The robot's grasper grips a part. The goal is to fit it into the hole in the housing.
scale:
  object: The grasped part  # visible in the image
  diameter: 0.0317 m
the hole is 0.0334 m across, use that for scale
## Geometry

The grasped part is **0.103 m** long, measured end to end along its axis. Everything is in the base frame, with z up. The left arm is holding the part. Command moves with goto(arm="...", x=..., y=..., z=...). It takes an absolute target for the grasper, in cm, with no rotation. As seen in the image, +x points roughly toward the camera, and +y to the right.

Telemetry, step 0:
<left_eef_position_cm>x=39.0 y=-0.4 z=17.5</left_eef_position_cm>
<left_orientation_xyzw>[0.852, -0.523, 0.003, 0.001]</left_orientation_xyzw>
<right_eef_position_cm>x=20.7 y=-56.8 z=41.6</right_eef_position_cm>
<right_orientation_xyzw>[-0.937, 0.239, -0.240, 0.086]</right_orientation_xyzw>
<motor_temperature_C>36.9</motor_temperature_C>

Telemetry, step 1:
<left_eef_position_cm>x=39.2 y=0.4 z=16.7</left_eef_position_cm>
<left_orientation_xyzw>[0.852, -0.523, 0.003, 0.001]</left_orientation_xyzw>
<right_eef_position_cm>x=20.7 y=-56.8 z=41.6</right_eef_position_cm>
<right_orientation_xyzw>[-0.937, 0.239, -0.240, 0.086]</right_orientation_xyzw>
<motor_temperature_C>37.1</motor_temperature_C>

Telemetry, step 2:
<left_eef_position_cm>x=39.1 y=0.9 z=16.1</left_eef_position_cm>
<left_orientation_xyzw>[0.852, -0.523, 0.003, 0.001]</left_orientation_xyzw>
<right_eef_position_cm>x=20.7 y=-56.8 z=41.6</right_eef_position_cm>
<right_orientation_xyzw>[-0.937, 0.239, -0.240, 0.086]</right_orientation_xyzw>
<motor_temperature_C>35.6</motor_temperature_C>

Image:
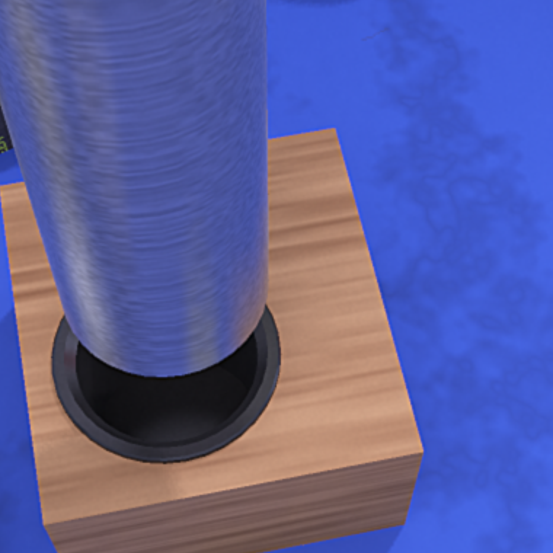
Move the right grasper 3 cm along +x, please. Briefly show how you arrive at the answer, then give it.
Now at x=20.7 y=-56.8 z=41.6
Move by x=3.0 y=0.0 z=0.0
x: 20.7 + 3.0 = 23.7
y: -56.8 + 0.0 = -56.8
z: 41.6 + 0.0 = 41.6
Answer: goto(arm="right", x=23.7, y=-56.8, z=41.6)
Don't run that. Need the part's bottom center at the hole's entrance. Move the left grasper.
goto(arm="left", x=38.3, y=0.7, z=12.2)
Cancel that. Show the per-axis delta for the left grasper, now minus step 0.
x=0.1 y=1.3 z=-1.4
